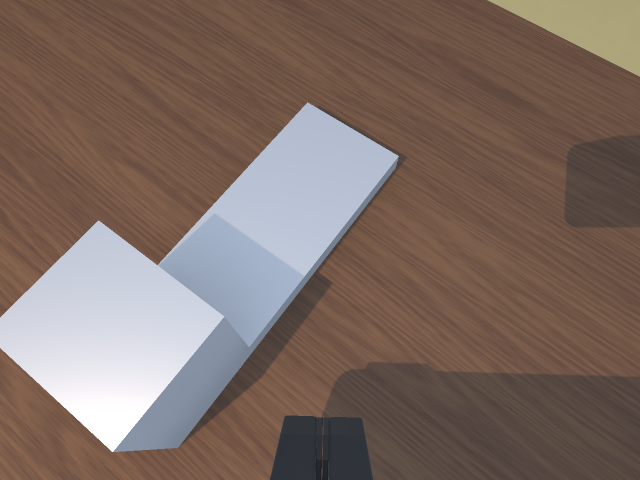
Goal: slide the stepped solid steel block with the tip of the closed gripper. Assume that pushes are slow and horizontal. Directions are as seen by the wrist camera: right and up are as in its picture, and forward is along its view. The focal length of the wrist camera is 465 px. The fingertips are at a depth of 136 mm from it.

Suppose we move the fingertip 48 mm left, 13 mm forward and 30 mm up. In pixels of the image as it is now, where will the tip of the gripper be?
(173, 328)

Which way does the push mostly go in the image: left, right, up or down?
left

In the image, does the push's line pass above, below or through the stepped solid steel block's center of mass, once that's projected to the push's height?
Below it

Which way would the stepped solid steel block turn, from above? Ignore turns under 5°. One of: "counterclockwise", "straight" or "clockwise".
clockwise
